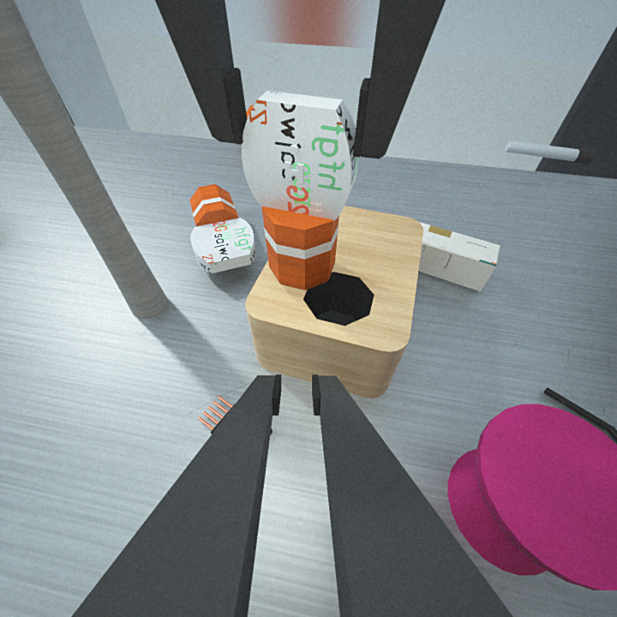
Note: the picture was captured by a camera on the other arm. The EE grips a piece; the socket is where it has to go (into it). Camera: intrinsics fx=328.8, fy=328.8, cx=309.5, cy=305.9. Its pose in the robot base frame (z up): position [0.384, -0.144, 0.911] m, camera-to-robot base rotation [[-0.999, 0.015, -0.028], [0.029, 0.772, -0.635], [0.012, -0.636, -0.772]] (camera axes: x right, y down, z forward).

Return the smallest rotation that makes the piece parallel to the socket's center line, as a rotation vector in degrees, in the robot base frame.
[0, 0, 0]
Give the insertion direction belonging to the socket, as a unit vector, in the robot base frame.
[0.00, 0.00, -1.00]
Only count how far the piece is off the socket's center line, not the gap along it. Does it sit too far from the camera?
Yes.
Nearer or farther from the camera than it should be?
farther
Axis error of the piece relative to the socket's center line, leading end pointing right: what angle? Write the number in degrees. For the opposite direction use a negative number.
0
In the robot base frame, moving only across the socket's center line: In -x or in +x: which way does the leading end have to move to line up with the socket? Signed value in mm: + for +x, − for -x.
-13
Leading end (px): (302, 267)
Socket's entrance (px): (338, 296)
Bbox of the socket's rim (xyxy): [304, 272, 373, 324]
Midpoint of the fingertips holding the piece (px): (298, 145)
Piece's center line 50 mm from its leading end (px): (300, 126)
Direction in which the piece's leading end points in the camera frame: [-0.01, 0.64, 0.77]
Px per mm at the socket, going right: 2.8
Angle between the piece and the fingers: 2°
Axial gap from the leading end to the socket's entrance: 2 mm
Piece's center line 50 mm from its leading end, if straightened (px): (301, 126)
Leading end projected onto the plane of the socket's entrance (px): (302, 271)
